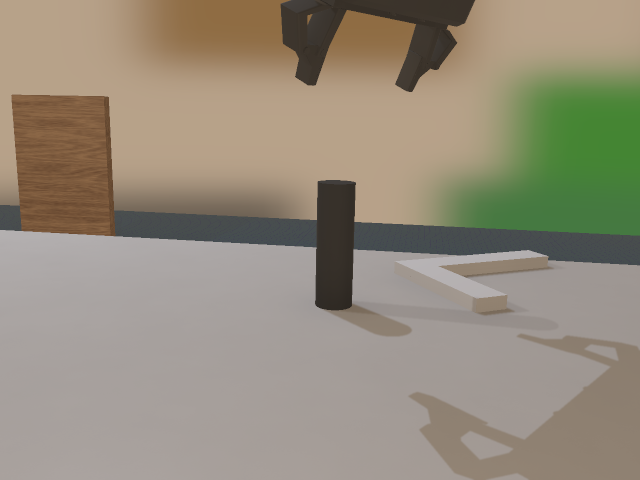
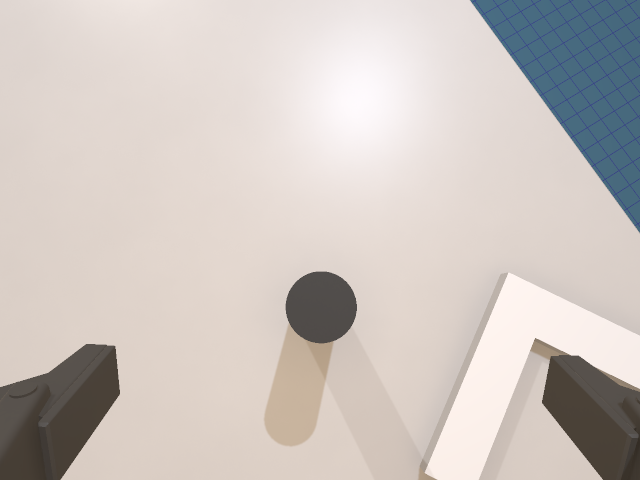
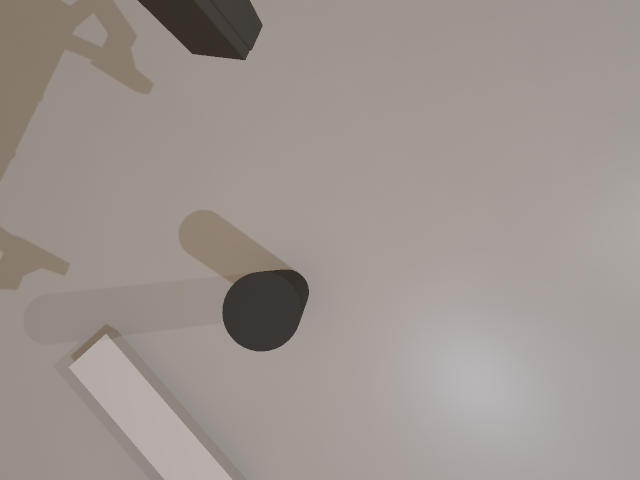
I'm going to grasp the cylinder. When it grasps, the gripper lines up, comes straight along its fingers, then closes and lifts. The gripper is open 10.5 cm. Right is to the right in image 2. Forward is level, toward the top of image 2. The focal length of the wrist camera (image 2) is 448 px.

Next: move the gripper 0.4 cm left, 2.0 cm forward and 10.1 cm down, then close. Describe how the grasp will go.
It's held firmly, and lifts cleanly.
